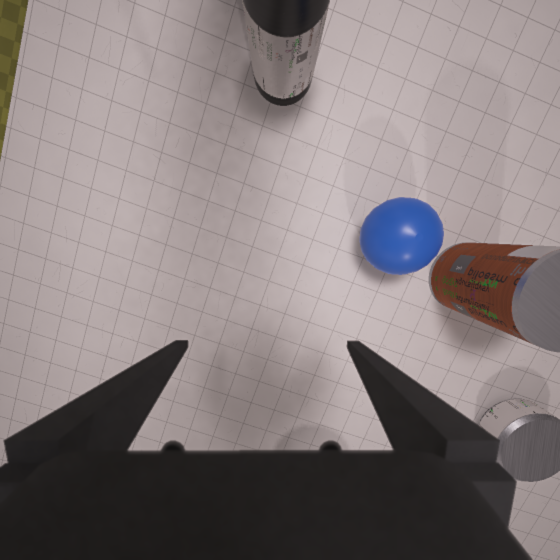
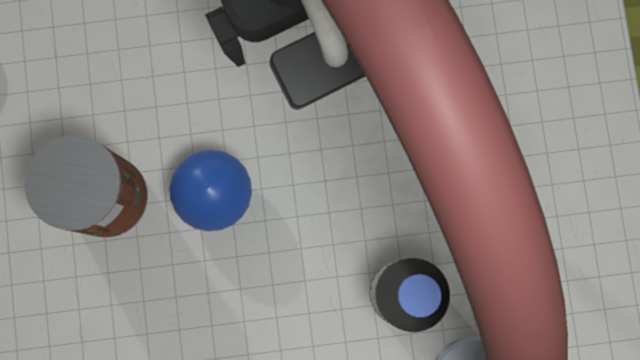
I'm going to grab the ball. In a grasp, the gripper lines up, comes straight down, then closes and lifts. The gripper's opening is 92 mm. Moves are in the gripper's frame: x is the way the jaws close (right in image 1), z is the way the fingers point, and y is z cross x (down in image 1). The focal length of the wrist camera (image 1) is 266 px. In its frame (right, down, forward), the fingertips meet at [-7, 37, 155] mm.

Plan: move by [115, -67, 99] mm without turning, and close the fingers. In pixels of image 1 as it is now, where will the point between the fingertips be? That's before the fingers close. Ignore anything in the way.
[398, 230]

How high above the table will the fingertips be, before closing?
40 mm

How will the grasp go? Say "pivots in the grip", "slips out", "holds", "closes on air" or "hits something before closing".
holds

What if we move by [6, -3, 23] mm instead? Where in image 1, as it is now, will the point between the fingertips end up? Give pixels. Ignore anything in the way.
[278, 325]

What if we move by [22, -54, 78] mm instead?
[296, 244]

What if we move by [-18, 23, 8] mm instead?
[239, 373]

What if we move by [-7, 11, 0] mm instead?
[256, 360]
